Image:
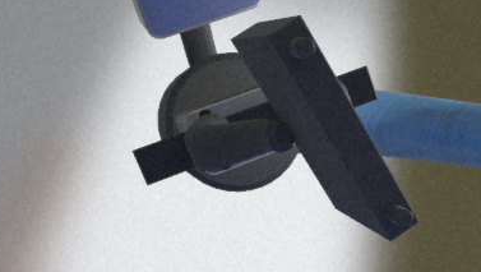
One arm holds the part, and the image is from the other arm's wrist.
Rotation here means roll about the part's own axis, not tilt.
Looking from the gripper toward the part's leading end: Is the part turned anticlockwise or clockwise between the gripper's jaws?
Clockwise
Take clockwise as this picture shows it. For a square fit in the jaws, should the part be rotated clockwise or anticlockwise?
Clockwise
